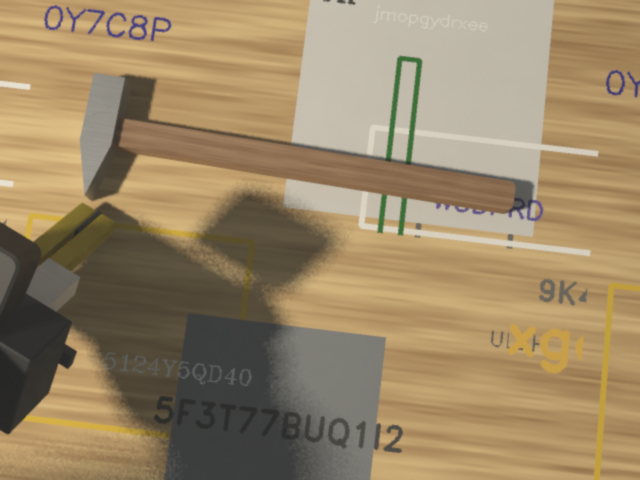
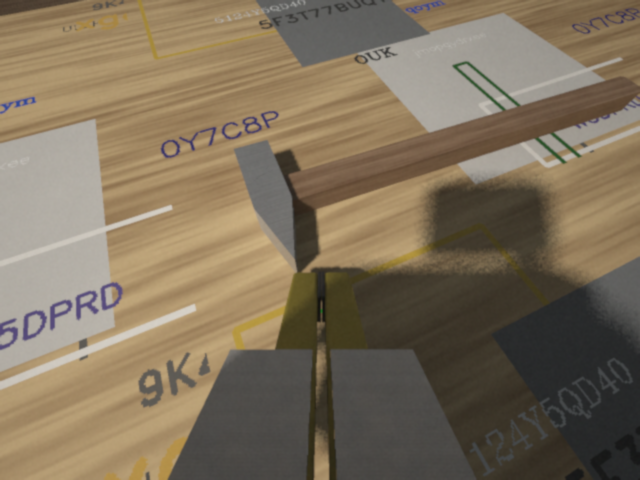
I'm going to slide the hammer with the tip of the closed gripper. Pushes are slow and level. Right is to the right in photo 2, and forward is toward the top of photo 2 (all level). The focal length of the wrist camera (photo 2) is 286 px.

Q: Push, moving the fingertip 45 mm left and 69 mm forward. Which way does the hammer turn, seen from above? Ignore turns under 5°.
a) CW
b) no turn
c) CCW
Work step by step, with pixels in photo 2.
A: The push goes from (321, 282) to (245, 171).
In photo 2, it goes mostly up.
The center of mass is at (309, 184).
The push's line passes left of the center of mass.
Pushing up, left of the center of mass, turns it clockwise.
Answer: a
